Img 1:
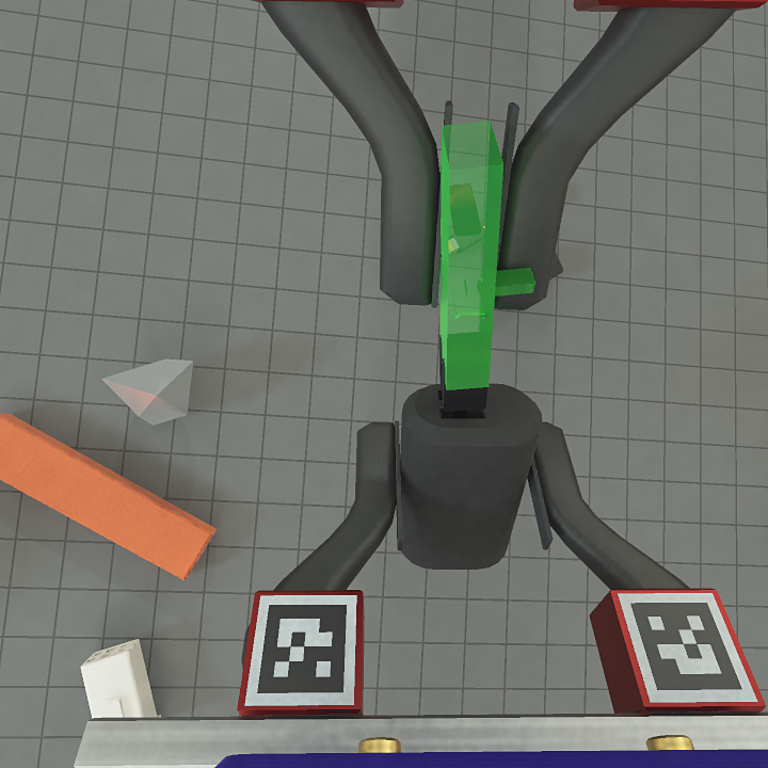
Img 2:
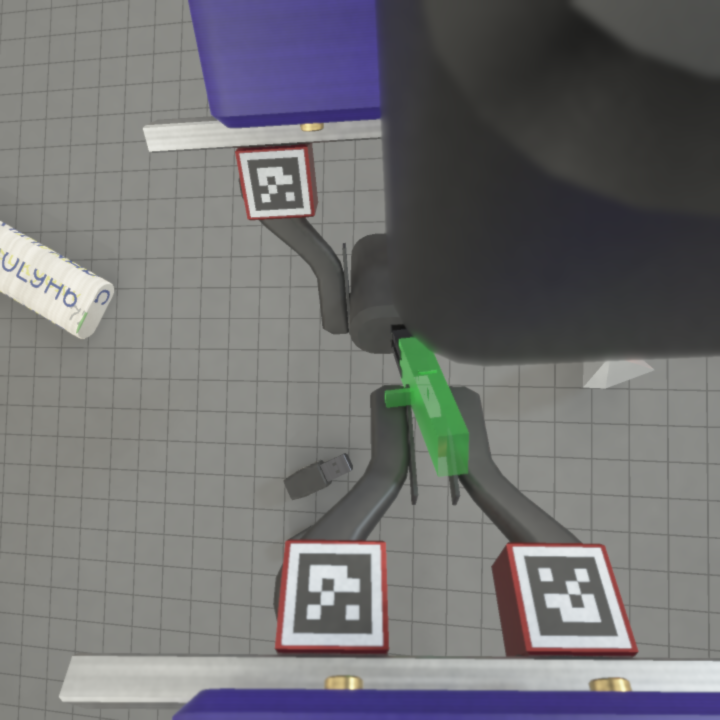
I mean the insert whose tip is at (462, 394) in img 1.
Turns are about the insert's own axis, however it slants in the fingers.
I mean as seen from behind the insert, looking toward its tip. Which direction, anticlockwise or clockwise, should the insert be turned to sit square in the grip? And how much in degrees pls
clockwise, 6°
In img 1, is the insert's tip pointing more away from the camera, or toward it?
away
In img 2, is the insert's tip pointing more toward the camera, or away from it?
away
